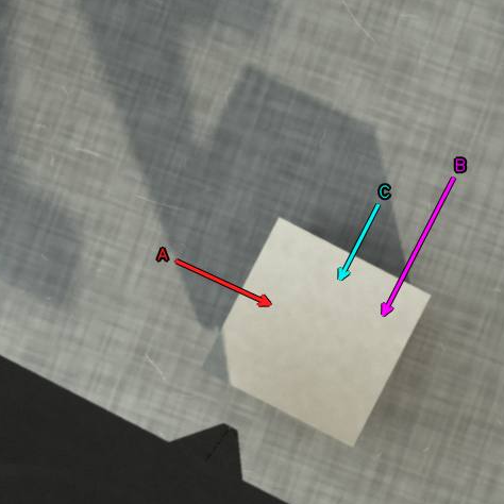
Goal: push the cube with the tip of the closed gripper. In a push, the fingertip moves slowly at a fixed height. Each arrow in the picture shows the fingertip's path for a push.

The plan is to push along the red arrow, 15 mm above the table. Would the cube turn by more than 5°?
No.

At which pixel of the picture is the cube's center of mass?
(317, 327)

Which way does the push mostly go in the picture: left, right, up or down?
right

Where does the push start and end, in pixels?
From (176, 261) to (268, 303)
